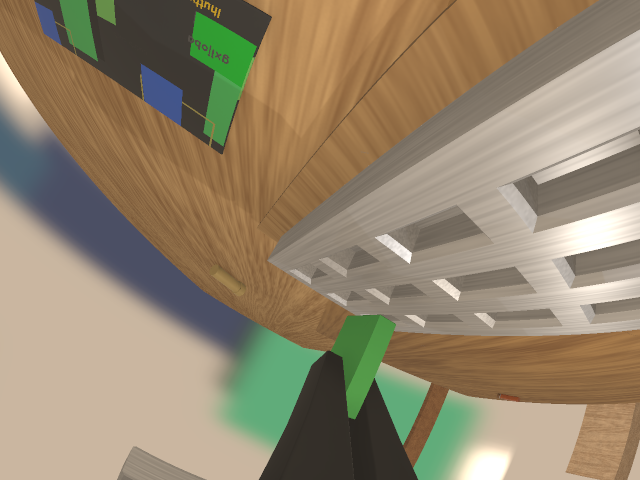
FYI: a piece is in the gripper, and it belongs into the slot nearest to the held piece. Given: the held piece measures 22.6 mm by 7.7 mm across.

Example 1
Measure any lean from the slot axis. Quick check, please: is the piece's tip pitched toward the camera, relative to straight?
No

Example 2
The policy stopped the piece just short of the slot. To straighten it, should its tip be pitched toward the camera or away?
Its tip should be pitched toward the camera.

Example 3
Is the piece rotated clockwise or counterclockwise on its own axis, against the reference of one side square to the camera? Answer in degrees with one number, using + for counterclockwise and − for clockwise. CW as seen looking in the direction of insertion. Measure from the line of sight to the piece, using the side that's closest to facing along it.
-31

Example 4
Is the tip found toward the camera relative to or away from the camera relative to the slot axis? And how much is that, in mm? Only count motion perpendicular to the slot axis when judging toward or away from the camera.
Away, 4.4 mm

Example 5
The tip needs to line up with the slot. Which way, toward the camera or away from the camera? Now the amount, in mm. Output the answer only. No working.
Toward, 4.4 mm

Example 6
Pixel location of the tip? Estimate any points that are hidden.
(370, 319)

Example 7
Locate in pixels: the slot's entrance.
(398, 295)

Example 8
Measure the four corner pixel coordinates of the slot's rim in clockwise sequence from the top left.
(371, 291), (411, 287), (429, 300), (388, 302)

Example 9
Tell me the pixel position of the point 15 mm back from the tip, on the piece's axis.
(354, 356)

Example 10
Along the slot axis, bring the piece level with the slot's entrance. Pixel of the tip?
(381, 293)

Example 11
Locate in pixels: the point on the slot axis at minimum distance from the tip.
(387, 323)
